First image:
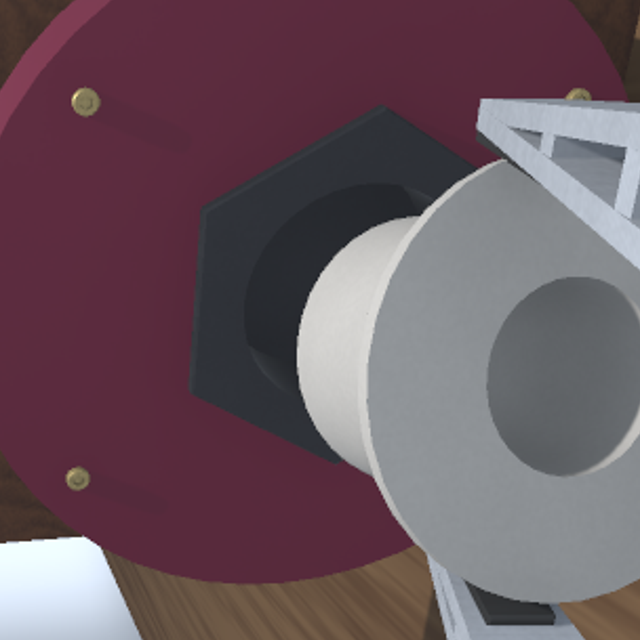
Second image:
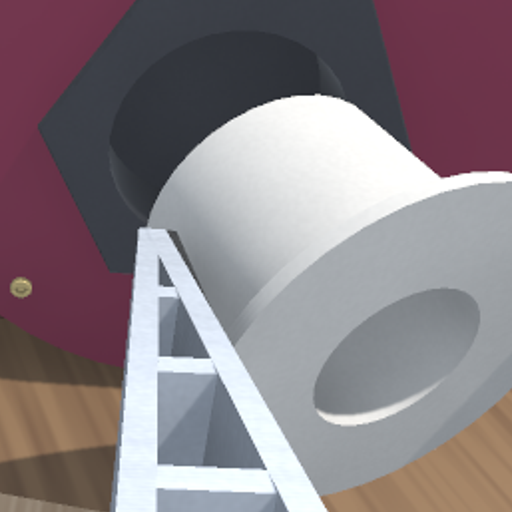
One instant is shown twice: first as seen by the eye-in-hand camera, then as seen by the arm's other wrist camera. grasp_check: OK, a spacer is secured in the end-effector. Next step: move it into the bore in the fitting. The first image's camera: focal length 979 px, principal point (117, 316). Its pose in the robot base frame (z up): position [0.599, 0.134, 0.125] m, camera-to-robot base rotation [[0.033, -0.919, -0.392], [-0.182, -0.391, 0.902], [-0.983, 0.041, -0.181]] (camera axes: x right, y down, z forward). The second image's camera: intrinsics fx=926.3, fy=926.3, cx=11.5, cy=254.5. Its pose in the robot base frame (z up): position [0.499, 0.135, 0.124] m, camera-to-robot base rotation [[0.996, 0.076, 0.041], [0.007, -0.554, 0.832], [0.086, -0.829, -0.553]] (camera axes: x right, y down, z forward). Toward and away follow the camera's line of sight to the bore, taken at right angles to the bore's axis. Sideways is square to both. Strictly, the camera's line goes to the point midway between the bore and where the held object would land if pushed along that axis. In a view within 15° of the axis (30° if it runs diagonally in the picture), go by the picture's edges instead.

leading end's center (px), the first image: (420, 350)
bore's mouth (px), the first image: (359, 300)
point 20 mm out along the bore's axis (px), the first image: (415, 351)
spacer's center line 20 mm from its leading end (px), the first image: (509, 366)
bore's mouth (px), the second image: (228, 145)
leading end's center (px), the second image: (264, 212)
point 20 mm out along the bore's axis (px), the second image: (253, 207)
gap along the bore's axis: 22.1 mm
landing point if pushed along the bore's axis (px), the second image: (235, 143)
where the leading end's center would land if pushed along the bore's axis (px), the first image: (358, 294)

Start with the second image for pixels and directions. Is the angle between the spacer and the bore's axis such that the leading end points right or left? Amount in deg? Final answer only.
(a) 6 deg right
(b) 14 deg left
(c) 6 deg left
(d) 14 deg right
b

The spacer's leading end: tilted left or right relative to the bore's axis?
left

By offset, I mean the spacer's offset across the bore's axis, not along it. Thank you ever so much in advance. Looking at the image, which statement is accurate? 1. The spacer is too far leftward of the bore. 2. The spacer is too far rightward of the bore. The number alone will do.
2

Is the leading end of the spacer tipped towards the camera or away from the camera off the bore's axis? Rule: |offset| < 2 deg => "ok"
towards

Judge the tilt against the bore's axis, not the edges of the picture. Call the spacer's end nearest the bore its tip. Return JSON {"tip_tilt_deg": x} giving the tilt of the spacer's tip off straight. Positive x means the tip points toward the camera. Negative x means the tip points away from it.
{"tip_tilt_deg": 14}

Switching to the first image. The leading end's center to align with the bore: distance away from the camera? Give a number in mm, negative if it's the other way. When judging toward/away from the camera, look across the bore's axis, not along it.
1.1

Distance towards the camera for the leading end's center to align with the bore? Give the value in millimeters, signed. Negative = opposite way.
-1.1
